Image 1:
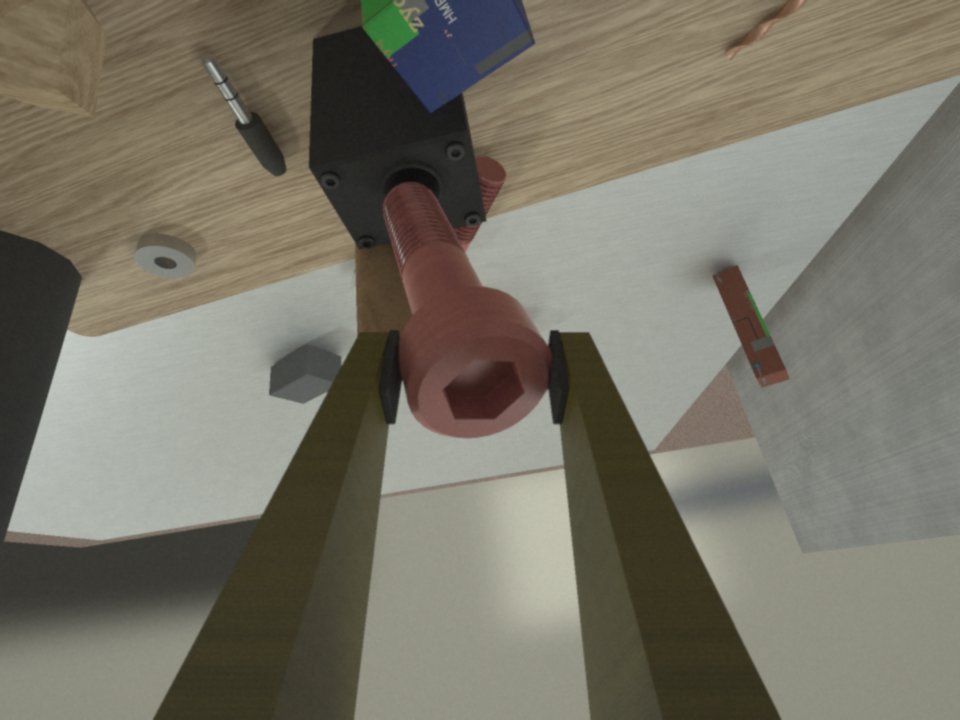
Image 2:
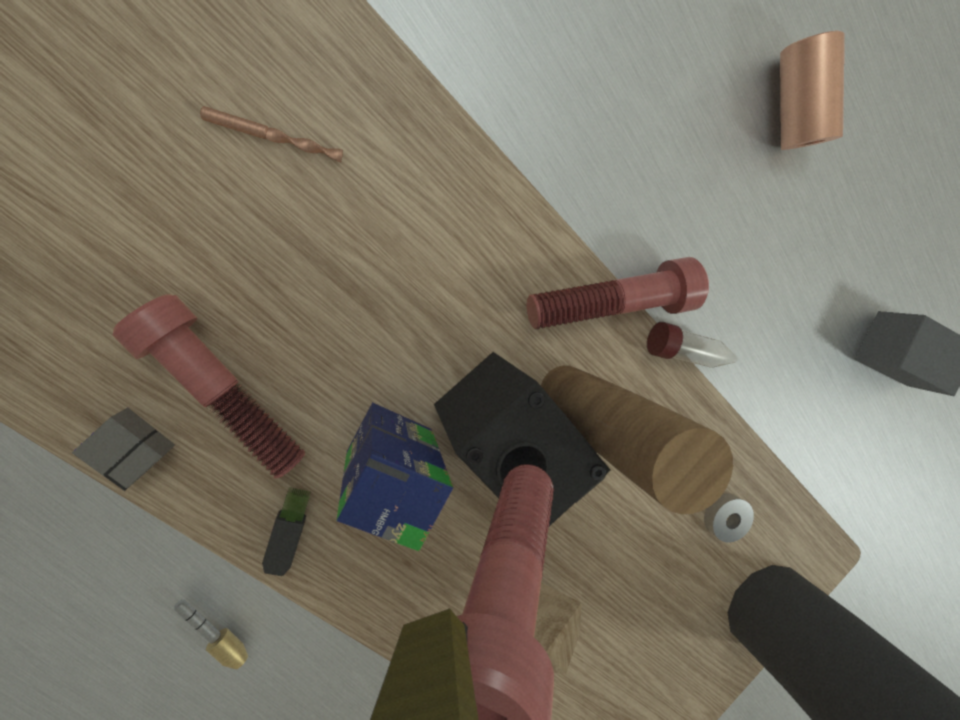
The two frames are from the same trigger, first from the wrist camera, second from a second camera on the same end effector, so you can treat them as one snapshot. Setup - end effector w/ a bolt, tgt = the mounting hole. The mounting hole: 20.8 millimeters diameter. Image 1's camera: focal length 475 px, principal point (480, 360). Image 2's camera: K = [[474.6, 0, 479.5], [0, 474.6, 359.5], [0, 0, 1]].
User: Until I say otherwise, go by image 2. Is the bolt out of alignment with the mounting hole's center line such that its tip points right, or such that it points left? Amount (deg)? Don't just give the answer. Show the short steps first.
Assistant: Tip at (528, 486)
50 mm back along its center line: (509, 571)
If it were straight, that would be at (580, 558)
The difference has a component of 66.1 px left
At about 3.17 px/mm, that's 66.1 / 3.17 = 20.9 mm
Its back end leans asin(20.9 / 50) = 25° that way, so its tip points right
So: 25° right
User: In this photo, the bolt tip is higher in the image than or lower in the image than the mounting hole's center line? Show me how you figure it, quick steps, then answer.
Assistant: Tip at (528, 486), mounting hole at (523, 469)
Gap along the axis ≈ 11.4 mm
Pushed straight in, it lands at (520, 474)
Its miss has a component of 5.0 px down in the image
Scale that way ≈ 2.21 px/mm
Offset = 5.0 / 2.21 = 2.3 mm
So: lower
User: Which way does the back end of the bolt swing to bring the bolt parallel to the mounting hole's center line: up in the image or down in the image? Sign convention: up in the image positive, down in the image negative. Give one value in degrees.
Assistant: 5
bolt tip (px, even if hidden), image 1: (410, 208)
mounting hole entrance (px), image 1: (412, 190)
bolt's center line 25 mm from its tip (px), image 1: (422, 238)
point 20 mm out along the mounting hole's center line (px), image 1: (416, 231)
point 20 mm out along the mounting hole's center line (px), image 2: (539, 490)
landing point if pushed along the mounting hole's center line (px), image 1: (408, 185)
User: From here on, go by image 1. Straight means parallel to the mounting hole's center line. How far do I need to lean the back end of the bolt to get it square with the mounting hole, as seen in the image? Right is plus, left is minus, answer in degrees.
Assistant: -7°
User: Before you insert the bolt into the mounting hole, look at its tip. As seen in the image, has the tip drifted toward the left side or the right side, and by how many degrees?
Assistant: The left side, 7 degrees
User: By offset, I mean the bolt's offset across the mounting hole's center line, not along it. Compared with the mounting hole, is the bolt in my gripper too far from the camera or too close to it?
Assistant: It's too close to the camera.
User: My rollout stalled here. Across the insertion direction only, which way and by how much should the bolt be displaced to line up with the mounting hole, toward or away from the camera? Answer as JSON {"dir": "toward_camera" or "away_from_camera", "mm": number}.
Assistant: {"dir": "away_from_camera", "mm": 2.3}
